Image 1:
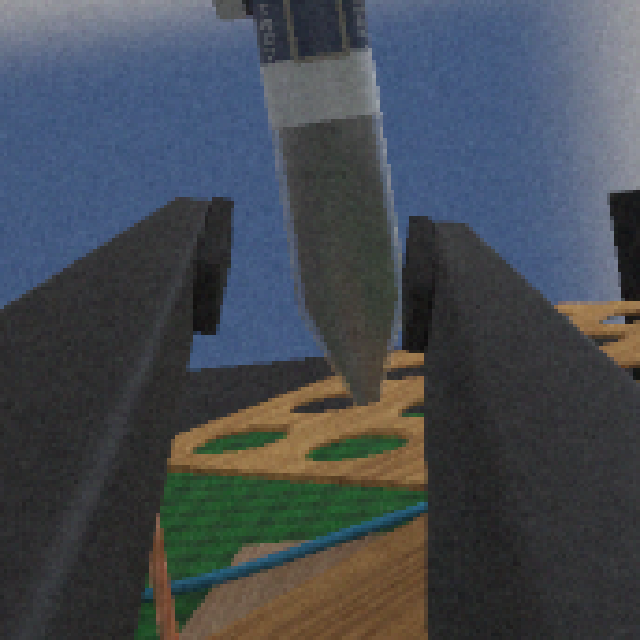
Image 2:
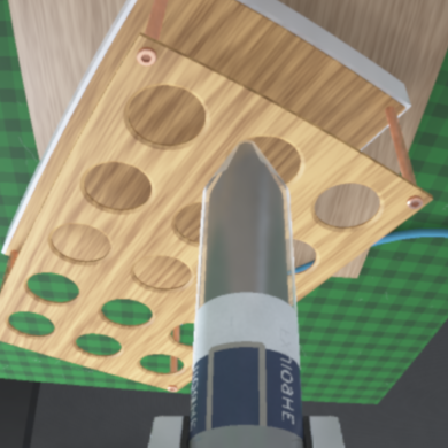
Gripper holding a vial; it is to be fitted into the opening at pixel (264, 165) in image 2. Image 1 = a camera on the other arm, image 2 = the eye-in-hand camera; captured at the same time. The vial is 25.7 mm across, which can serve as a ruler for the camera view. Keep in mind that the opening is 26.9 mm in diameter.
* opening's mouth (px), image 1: (355, 443)
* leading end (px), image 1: (367, 401)
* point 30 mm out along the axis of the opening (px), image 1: (337, 327)
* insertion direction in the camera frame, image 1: [0.15, 0.99, 0.06]
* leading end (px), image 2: (246, 147)
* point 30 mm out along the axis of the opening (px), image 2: (266, 226)
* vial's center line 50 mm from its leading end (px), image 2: (246, 270)
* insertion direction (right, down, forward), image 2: [0.00, -0.85, 0.53]
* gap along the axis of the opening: 15 mm
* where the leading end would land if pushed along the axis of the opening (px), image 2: (246, 119)
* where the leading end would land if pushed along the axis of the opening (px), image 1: (376, 463)

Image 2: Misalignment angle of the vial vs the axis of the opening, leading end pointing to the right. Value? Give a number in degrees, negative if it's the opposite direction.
0

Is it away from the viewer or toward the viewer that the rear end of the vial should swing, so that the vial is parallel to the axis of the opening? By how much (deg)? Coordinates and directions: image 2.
0°

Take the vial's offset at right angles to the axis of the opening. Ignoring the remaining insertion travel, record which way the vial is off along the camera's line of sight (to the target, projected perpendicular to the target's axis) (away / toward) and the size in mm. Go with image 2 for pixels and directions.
Toward, 22 mm

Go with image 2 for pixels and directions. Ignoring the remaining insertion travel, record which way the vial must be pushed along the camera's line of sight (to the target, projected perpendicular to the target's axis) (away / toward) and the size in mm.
Away, 22 mm

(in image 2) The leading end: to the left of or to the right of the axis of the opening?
left
